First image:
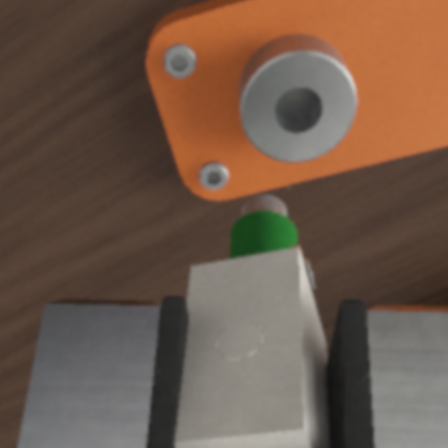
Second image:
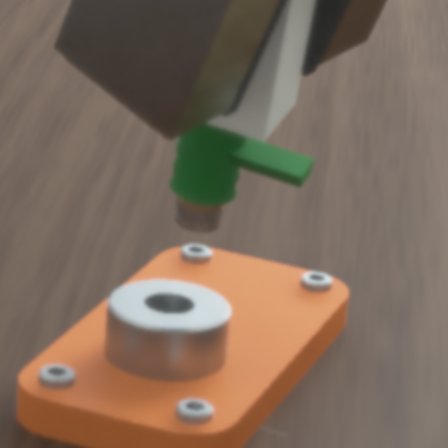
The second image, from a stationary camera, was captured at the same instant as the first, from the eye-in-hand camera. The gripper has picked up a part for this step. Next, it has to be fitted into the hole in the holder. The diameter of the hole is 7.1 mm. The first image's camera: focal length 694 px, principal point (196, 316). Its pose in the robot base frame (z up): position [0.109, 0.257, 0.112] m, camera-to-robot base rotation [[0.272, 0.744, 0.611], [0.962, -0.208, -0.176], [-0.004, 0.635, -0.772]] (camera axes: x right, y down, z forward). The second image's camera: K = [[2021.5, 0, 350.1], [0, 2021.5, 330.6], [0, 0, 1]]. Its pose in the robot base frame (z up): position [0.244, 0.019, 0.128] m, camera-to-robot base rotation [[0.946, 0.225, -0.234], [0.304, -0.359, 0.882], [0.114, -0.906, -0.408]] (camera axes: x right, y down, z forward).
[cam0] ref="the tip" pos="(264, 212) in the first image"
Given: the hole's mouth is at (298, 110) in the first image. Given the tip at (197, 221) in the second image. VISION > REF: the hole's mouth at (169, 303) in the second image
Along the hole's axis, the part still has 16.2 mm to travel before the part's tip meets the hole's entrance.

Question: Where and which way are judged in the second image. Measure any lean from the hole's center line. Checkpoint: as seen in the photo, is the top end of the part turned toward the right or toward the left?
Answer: right
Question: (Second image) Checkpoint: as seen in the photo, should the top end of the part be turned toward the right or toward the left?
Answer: left
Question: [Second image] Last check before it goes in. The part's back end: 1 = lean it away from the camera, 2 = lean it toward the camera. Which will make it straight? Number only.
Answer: 1
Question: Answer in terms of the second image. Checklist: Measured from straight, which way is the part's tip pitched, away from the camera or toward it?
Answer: The tip is pitched 9° away from the camera.
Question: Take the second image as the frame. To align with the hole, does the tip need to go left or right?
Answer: left
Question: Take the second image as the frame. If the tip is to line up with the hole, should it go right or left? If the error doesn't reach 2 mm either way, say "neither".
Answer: left
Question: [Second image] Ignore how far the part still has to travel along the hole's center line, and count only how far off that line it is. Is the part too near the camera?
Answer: Yes
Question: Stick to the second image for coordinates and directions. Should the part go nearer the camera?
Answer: No
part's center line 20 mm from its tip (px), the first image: (261, 321)
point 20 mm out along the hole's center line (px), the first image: (316, 175)
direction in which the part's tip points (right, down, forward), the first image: [0.08, -0.74, 0.67]
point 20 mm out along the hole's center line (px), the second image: (181, 168)
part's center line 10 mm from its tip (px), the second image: (209, 155)
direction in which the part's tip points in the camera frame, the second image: [-0.19, 0.82, 0.53]
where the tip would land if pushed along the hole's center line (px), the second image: (187, 332)
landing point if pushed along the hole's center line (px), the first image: (256, 157)
